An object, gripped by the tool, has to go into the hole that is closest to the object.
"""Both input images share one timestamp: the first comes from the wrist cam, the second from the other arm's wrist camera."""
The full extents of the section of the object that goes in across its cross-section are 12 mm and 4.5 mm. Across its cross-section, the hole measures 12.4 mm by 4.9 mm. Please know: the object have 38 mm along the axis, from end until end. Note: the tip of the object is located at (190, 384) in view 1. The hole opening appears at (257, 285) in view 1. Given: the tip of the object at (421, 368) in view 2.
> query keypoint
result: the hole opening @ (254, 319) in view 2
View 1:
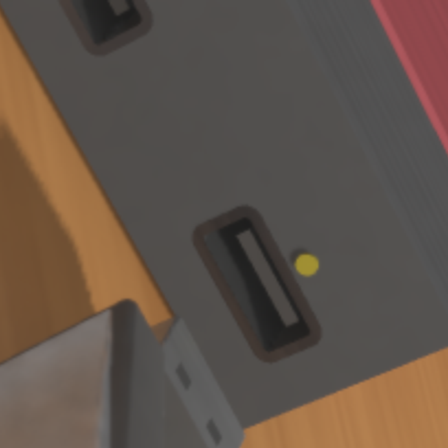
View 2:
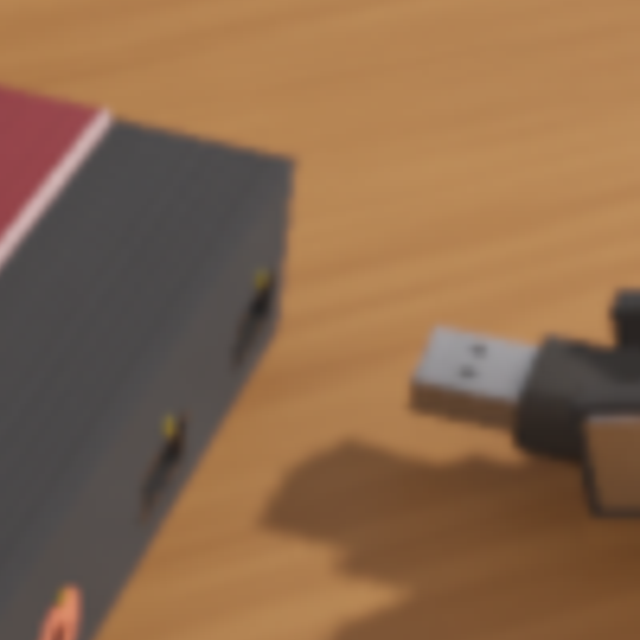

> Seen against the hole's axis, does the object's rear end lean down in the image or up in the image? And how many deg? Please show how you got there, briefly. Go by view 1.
Tip at (190, 384)
10 mm back along its center line: (162, 437)
If it were straight, that would be at (157, 437)
The difference has a component of 0.5 px up in the image
At about 11.36 px/mm, that's 0.5 / 11.36 = 0.0 mm
Its rear end leans asin(0.0 / 10) = 0° that way
Answer: 0°
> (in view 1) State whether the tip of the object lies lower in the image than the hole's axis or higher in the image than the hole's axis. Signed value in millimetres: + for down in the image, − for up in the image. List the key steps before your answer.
Tip at (190, 384), hole at (257, 285)
Gap along the axis ≈ 19.3 mm
Pushed straight in, it lands at (246, 296)
Its miss has a component of 12.4 px down in the image
Scale that way ≈ 10.27 px/mm
Offset = 12.4 / 10.27 = 1.2 mm
Answer: +1.2
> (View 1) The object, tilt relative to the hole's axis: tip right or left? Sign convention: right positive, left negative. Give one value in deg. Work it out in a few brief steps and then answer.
Tip at (190, 384)
10 mm back along its center line: (162, 437)
If it were straight, that would be at (157, 437)
The difference has a component of 4.6 px right
At about 12.34 px/mm, that's 4.6 / 12.34 = 0.4 mm
Its rear end leans asin(0.4 / 10) = 2° that way, so its tip points left
Answer: -2
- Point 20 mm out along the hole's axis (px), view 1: (199, 376)
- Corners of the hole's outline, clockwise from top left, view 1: (201, 236), (248, 215), (312, 334), (266, 353)
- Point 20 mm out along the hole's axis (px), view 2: (427, 361)
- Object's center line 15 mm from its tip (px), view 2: (556, 396)
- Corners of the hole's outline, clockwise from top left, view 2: (272, 274), (268, 311), (235, 365), (239, 328)
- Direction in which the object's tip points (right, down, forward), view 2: [-0.93, -0.17, 0.32]
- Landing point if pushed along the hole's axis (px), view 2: (254, 327)
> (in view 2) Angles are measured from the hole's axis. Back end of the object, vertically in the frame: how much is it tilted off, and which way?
2°, up
